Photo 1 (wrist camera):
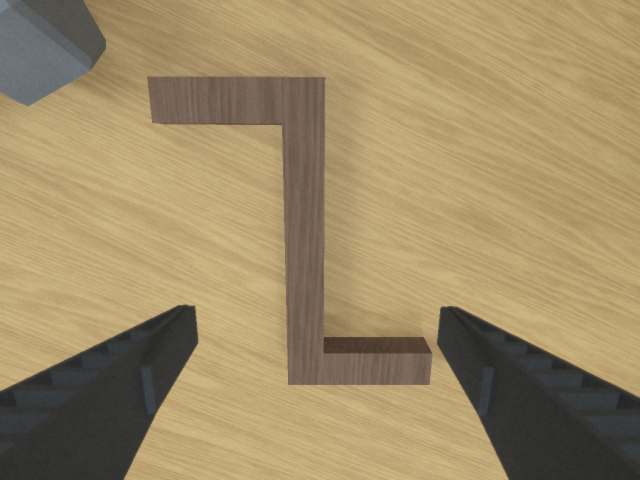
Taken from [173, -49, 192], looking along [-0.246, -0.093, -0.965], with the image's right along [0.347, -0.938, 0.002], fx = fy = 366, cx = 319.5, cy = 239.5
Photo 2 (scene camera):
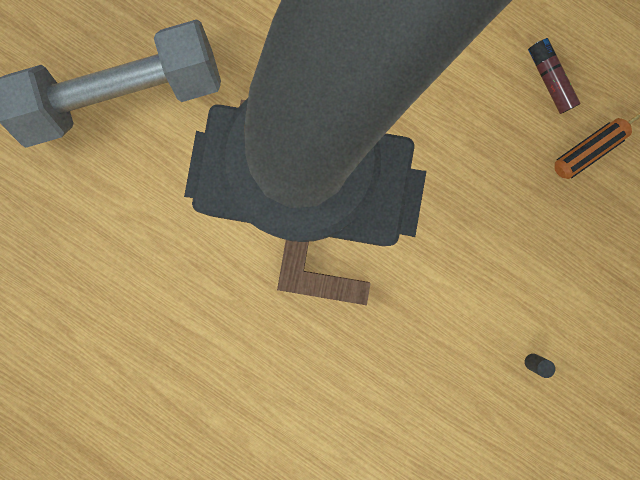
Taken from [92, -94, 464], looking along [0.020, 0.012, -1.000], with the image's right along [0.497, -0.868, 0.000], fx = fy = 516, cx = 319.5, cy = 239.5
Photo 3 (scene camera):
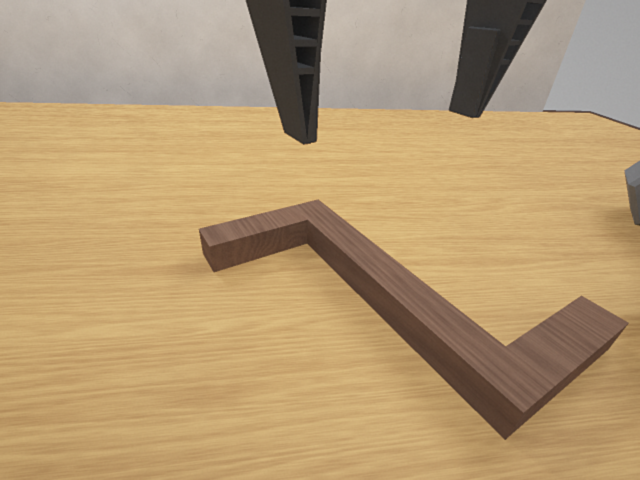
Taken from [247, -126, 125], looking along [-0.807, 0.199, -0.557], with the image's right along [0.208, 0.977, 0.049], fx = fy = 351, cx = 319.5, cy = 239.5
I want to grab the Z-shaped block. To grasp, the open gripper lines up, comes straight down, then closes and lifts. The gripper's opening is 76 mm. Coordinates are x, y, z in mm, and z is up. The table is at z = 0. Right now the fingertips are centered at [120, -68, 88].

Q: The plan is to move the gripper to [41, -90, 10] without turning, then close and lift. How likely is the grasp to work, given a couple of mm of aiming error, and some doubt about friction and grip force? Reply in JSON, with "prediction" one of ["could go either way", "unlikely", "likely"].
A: {"prediction": "unlikely"}

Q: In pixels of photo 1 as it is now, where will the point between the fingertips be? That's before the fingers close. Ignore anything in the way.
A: [305, 388]

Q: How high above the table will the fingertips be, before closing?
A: 10 mm
